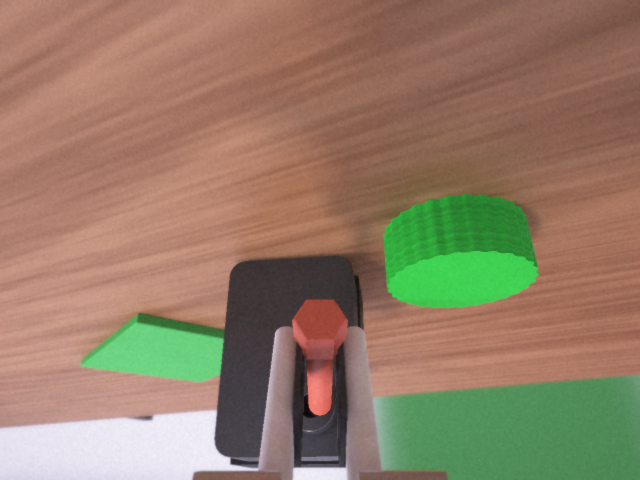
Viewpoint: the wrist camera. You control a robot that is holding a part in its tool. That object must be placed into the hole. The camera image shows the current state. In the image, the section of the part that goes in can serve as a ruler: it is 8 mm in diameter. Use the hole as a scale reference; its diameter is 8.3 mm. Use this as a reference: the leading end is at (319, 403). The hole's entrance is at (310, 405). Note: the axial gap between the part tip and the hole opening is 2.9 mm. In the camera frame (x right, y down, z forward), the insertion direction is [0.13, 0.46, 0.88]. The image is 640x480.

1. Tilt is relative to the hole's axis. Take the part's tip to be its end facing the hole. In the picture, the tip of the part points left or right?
left
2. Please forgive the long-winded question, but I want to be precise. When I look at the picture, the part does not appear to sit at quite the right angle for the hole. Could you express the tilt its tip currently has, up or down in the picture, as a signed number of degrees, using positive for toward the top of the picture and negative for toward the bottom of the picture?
-11°
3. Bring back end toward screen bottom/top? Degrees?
Toward screen bottom, 11°
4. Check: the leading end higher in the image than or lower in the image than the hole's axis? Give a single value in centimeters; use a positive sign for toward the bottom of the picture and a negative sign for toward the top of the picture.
0.0
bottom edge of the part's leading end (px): (319, 415)
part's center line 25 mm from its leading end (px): (319, 376)
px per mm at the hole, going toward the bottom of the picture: 2.9
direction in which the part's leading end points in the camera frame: [0.00, 0.62, 0.78]
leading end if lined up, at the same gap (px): (309, 403)
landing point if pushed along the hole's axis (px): (321, 405)
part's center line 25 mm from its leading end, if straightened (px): (309, 390)
